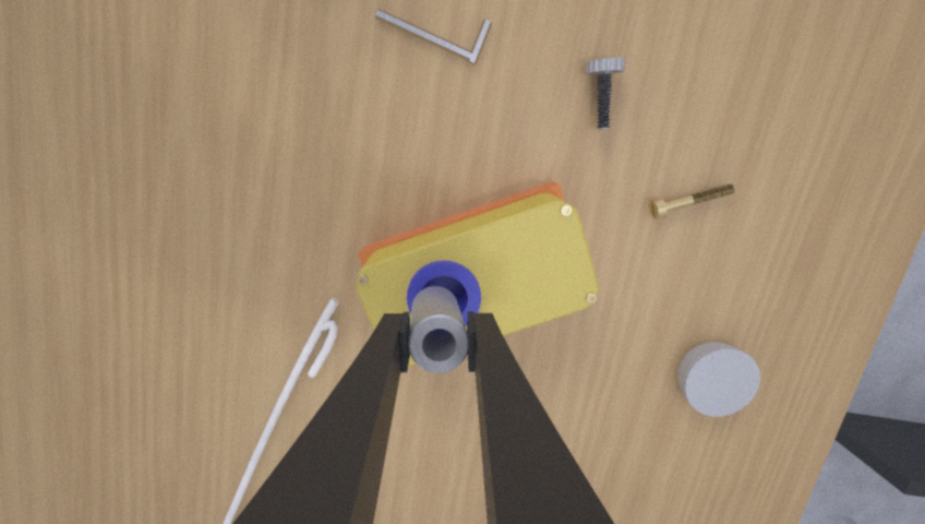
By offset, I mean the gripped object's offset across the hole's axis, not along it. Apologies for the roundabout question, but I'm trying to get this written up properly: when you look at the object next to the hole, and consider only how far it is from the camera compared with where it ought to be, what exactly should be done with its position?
Move it closer to the camera
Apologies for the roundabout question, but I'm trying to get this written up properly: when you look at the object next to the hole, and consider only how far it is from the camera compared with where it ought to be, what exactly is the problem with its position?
It's too far from the camera
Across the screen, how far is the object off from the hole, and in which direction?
3.7 mm to the left
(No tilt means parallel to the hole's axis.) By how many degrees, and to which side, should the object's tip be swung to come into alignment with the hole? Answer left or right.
3.0 degrees, right
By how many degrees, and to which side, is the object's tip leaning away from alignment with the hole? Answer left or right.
3.0 degrees, left
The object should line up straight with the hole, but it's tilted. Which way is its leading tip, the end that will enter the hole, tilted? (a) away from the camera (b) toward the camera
a
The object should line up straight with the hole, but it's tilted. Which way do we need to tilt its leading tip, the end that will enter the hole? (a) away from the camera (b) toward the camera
b
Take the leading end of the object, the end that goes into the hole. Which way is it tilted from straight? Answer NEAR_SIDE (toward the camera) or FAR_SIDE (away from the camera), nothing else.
FAR_SIDE
